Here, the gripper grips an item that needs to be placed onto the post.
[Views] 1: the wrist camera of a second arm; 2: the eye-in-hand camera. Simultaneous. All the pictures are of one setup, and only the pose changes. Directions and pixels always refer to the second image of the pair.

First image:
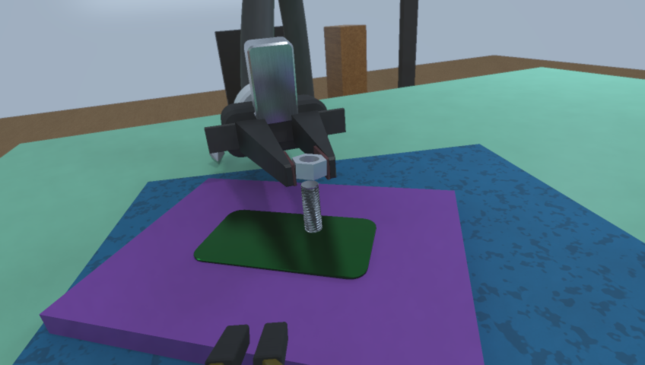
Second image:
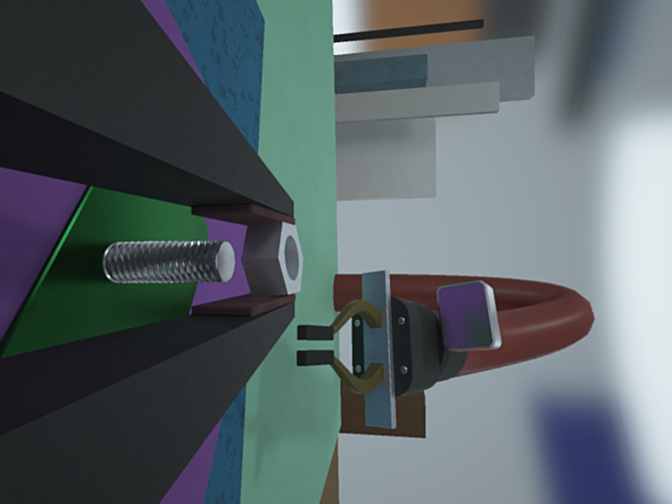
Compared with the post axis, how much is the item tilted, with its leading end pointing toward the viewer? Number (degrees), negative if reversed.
-2

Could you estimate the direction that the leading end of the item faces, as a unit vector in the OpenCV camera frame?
[-0.98, 0.09, 0.19]

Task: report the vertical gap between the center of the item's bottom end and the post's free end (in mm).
8

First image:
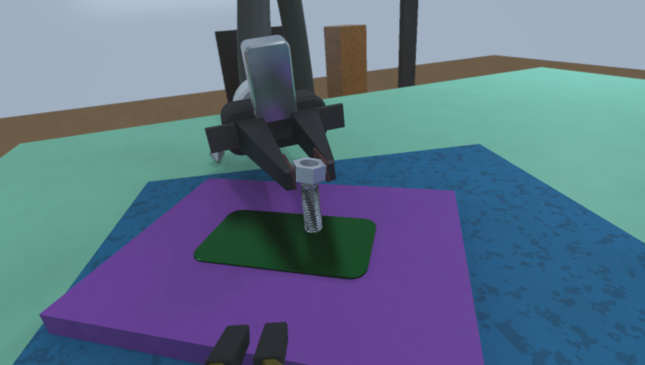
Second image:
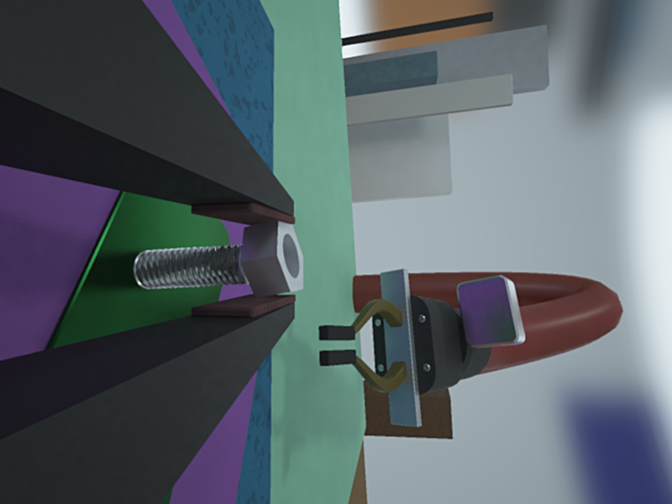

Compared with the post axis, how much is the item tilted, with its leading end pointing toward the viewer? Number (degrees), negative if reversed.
0

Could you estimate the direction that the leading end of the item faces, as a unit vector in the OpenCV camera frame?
[-0.96, 0.19, 0.20]

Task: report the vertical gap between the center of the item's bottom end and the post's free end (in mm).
3

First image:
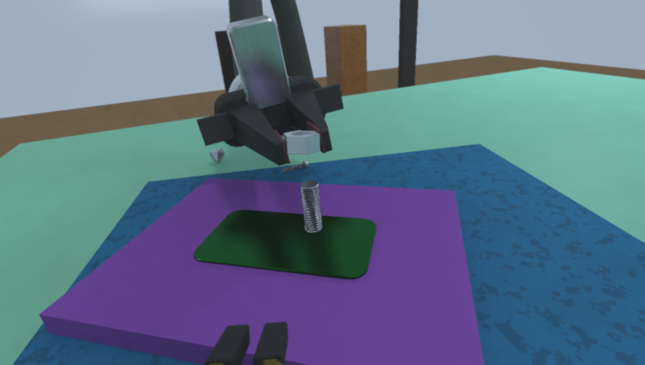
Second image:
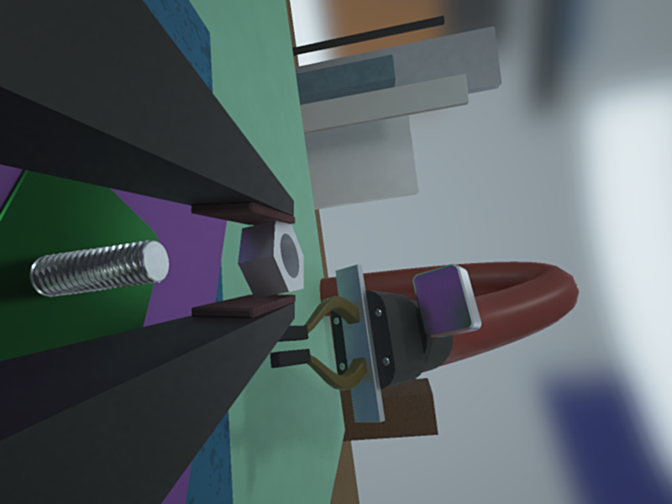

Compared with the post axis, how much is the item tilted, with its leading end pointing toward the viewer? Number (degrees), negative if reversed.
-6

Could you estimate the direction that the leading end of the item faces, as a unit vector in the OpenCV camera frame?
[-0.95, 0.21, 0.24]

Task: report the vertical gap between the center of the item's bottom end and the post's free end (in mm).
26
